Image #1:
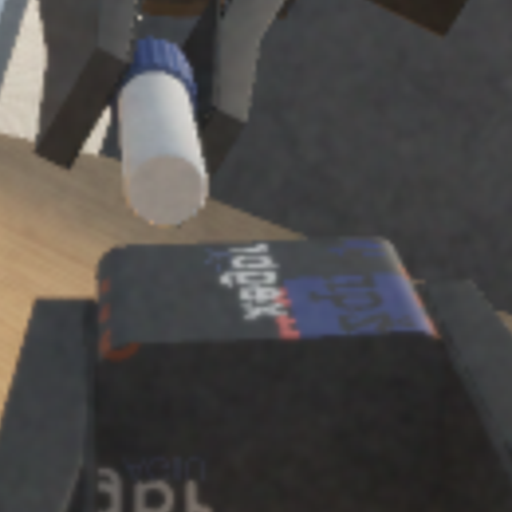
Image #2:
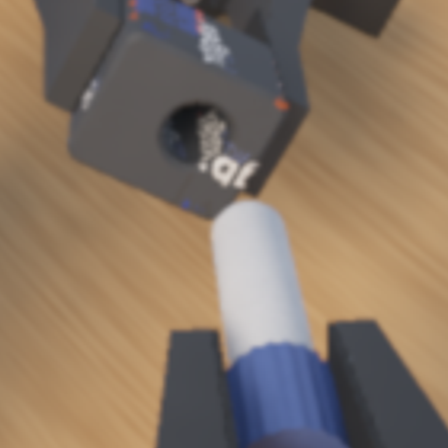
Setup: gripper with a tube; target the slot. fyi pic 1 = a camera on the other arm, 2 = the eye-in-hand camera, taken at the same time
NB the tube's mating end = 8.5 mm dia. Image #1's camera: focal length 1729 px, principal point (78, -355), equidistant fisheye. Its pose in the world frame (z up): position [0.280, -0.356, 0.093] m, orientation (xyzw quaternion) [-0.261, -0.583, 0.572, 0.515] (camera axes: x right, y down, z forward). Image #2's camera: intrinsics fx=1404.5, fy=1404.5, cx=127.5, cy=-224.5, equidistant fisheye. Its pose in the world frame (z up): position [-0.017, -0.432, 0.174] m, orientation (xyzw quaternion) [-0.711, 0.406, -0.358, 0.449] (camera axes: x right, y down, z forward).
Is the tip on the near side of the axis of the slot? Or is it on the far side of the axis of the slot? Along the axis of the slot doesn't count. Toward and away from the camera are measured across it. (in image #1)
near side
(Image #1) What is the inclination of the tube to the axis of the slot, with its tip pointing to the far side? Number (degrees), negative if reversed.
0
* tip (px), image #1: (166, 190)
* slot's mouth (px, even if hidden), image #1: (213, 350)
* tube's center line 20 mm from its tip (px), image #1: (158, 135)
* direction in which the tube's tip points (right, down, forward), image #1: [0.00, 0.00, -1.00]
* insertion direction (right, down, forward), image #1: [-0.01, 0.00, -1.00]
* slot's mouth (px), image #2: (197, 137)
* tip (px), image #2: (247, 230)
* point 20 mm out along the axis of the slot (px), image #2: (205, 202)
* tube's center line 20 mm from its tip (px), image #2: (264, 319)
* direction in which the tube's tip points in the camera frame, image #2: [-0.01, -0.16, 0.99]
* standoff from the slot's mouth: 32.3 mm
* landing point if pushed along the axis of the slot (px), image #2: (228, 120)
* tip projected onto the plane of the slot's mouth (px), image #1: (182, 307)
